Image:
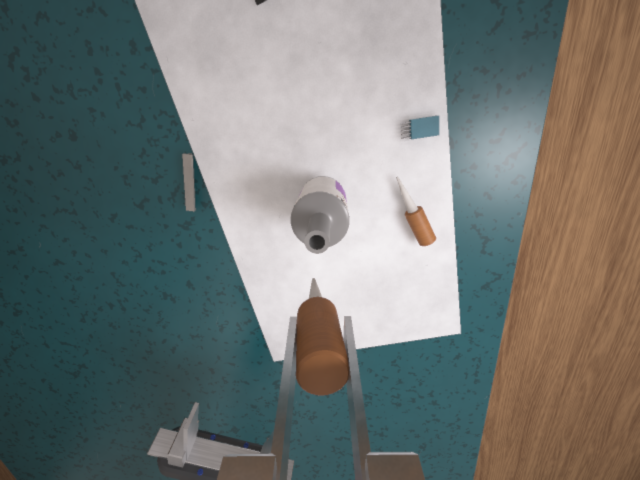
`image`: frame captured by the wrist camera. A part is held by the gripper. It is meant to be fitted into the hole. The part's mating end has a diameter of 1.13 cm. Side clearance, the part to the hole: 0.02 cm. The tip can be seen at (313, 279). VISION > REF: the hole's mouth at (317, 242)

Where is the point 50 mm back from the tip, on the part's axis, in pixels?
(318, 323)
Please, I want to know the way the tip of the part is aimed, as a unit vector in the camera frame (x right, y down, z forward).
[-0.07, -0.28, 0.96]
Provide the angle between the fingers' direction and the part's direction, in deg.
10°
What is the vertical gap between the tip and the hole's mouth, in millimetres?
27.7 mm
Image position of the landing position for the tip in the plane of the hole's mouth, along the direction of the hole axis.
(316, 260)
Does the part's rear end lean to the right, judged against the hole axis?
Yes
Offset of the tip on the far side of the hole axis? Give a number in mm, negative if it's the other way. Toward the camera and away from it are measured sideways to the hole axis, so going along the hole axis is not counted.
14.4
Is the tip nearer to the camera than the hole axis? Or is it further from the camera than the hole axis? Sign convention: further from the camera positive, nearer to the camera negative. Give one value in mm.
14.4
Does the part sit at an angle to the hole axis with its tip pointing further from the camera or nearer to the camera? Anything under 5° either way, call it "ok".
Further
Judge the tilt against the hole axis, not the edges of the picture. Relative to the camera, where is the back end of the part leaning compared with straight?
Toward the camera
